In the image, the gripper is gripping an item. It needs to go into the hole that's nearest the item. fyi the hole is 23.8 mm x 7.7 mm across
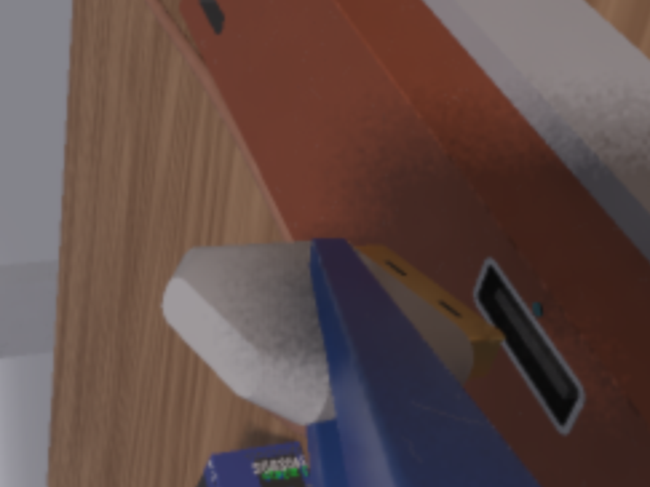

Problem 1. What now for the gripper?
Tilt the item's back end 25° away from the viewer, pivoting on its leading end. Roll it 11° clockwise, as seen from its back end. Move the item 6.2 mm toward the bottom of the picture and 2.0 mm toward the viewer. Then slide it straight in.
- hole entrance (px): (524, 341)
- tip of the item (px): (431, 307)
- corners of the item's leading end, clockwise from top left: (381, 242), (506, 335), (486, 378), (365, 282)
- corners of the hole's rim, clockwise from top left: (490, 261), (581, 393), (563, 430), (476, 297)
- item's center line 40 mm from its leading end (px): (228, 332)
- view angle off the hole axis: 58°
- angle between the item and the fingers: 58°
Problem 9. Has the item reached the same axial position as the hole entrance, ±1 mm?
no
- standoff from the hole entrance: 12.3 mm
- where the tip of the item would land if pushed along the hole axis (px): (507, 298)
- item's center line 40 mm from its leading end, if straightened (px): (163, 338)
